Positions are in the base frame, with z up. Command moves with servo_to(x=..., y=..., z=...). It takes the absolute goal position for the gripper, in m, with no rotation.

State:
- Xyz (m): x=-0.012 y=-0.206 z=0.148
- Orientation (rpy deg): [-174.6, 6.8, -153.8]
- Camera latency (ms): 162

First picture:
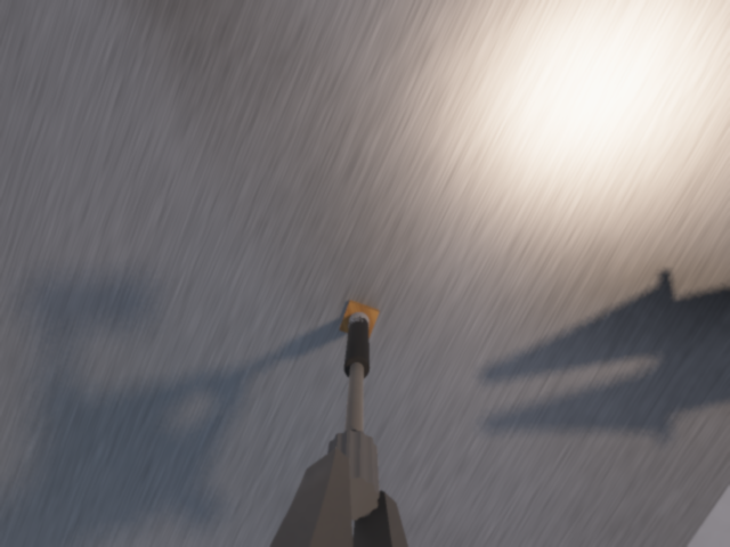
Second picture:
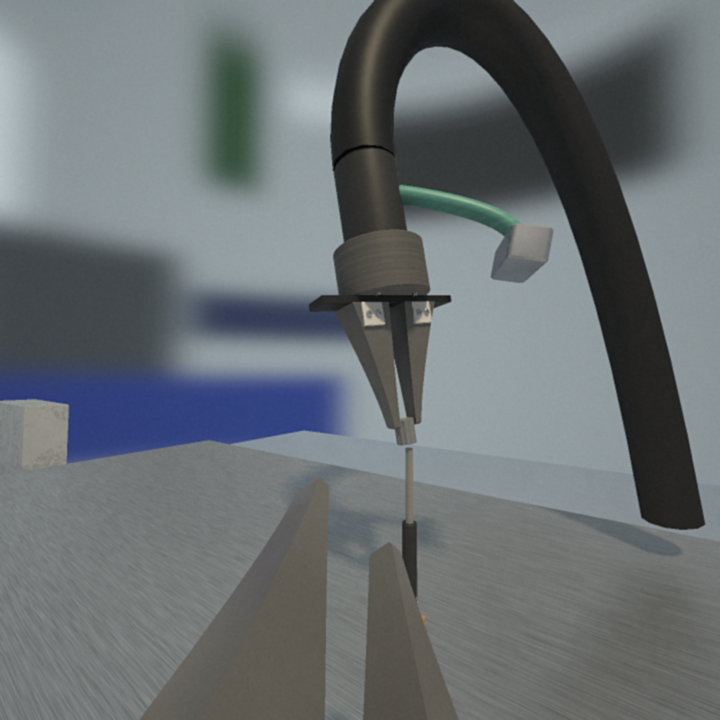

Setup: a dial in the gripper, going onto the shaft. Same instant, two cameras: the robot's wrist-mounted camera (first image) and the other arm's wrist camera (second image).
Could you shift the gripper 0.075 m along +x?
servo_to(x=0.063, y=-0.206, z=0.148)
